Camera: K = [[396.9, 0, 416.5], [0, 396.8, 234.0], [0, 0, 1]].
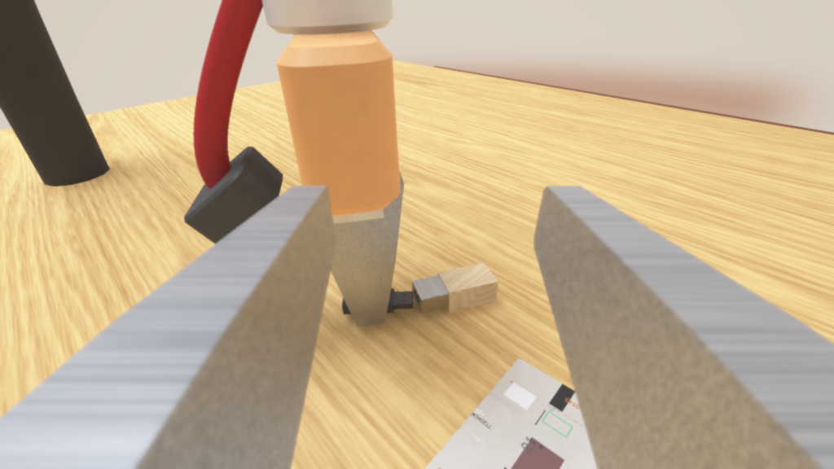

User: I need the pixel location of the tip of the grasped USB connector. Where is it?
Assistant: (413, 299)

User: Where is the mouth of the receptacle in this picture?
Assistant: (416, 296)

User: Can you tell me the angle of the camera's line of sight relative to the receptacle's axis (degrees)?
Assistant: 78 degrees

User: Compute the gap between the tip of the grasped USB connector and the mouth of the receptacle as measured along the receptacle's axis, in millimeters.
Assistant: 3 mm

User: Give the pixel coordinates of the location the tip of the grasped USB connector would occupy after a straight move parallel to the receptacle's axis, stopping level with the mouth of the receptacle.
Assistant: (417, 298)

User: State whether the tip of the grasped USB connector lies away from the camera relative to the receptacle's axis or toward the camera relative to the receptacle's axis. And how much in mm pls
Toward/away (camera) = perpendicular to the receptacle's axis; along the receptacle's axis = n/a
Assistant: Hard to tell from this view: probably between 5 mm toward and 8 mm away. A closer look or another angle would help.

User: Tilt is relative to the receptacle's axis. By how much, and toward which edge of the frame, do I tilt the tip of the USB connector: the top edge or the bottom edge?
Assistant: 11° toward the top edge

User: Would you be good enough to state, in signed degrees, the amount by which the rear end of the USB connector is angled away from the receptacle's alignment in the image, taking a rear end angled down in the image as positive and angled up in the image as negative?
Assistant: -11°

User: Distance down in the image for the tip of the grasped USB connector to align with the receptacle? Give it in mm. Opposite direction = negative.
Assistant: -1

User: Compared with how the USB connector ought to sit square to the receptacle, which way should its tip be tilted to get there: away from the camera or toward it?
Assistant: Away from the camera

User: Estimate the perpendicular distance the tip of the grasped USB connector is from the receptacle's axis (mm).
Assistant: 2 mm
